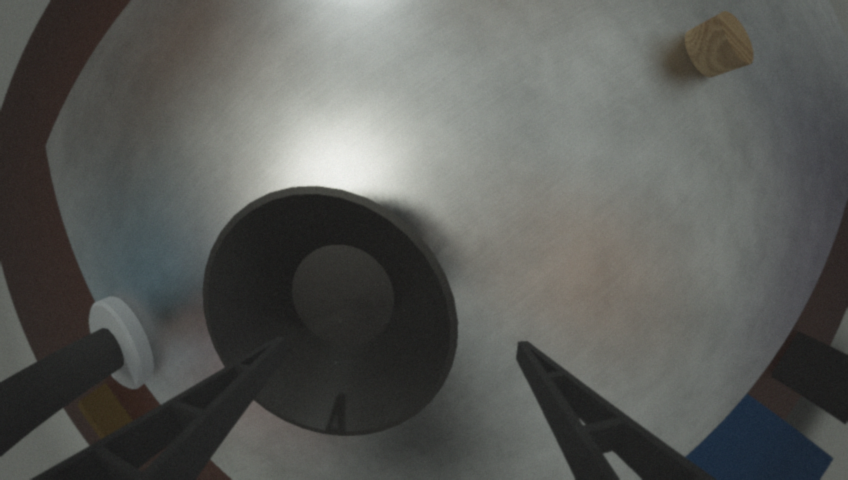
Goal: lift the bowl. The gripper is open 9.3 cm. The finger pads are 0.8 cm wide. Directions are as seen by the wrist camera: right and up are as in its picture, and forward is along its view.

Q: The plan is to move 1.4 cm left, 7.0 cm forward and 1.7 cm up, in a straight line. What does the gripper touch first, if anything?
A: The bowl

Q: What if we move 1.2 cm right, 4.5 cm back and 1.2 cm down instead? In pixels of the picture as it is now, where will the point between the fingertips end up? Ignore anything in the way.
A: (433, 451)

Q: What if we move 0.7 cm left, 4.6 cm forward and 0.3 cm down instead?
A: (392, 327)

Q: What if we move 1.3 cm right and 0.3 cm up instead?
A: (431, 347)

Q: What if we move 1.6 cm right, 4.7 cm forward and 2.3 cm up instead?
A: (435, 280)

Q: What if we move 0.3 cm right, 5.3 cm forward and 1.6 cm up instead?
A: (411, 290)

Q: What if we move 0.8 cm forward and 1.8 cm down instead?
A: (400, 385)

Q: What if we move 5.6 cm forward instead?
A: (406, 318)

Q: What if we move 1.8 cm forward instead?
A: (401, 338)
